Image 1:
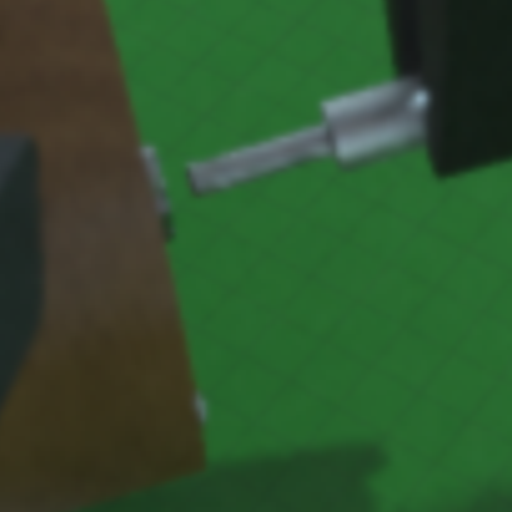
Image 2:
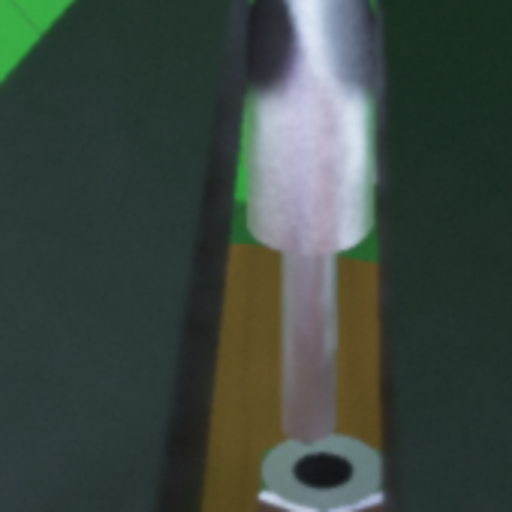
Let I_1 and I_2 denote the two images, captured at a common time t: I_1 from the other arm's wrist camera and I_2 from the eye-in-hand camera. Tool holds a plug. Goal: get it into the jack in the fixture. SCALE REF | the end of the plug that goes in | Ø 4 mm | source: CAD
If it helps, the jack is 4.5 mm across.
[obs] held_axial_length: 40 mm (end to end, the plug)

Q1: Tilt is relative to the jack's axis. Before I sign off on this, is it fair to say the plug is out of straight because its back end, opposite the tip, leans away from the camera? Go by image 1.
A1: No
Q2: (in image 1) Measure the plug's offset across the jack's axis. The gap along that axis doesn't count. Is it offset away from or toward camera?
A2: Away
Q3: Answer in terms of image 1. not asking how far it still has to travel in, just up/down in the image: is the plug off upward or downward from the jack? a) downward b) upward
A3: b
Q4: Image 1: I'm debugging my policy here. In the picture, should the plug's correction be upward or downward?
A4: Downward
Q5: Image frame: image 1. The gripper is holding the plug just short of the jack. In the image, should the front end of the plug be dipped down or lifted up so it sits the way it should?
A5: up
